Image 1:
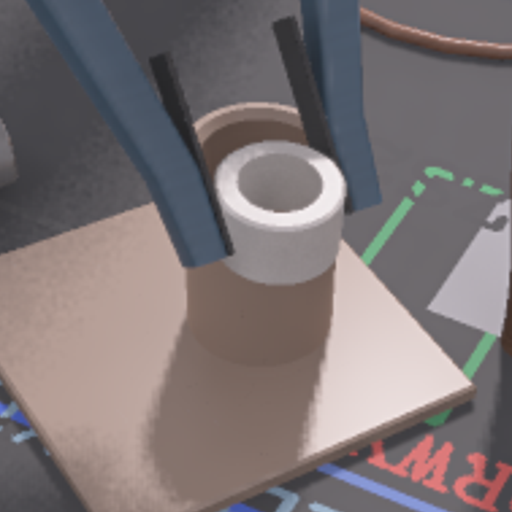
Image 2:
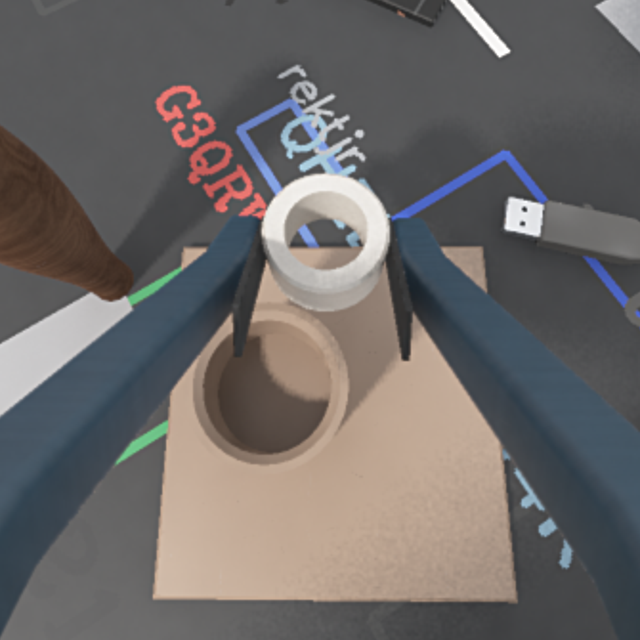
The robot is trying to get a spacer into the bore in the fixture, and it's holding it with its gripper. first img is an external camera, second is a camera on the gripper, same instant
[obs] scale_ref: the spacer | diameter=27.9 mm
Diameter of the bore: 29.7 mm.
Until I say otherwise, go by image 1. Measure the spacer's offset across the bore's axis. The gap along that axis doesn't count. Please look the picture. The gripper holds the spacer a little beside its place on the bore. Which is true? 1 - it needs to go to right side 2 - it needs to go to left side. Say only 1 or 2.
2
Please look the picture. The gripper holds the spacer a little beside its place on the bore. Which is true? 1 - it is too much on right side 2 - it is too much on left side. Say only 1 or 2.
1
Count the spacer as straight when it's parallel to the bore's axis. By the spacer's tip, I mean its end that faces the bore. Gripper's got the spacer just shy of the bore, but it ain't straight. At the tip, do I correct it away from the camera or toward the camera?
Toward
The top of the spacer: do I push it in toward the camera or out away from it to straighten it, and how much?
Out away from the camera, 3 degrees
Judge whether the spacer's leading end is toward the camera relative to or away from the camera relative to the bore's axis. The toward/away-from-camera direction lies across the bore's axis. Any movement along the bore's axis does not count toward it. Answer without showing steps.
Toward
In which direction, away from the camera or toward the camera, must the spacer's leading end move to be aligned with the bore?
Away
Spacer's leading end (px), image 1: [276, 239]
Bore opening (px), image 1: [262, 151]
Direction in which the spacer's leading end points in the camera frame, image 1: [-0.11, 0.61, 0.78]
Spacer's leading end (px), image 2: [326, 254]
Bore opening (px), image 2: [266, 384]
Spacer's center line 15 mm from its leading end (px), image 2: [325, 232]
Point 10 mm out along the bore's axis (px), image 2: [261, 380]
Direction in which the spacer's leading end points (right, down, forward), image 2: [0.02, 0.42, 0.91]
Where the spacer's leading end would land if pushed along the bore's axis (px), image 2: [326, 256]
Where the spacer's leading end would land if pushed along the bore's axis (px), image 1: [276, 246]
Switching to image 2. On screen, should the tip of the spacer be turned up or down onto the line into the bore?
up
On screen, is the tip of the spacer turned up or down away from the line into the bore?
down
